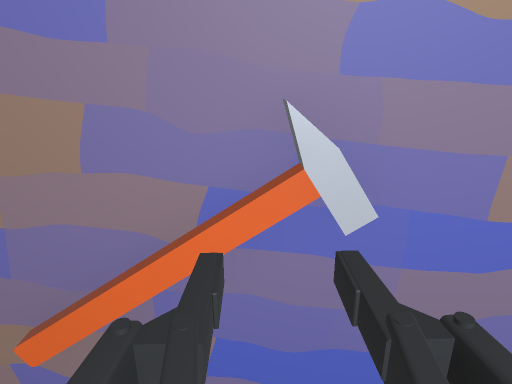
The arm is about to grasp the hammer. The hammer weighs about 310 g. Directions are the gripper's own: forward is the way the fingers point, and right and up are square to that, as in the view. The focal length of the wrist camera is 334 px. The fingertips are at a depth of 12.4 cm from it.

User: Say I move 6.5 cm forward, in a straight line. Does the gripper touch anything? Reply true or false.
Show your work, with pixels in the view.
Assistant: Path of the gripper's tip: (279, 267) to (269, 205)
Height above the table: 9.5 cm to 3.0 cm
Nothing is in the way.
Answer: false
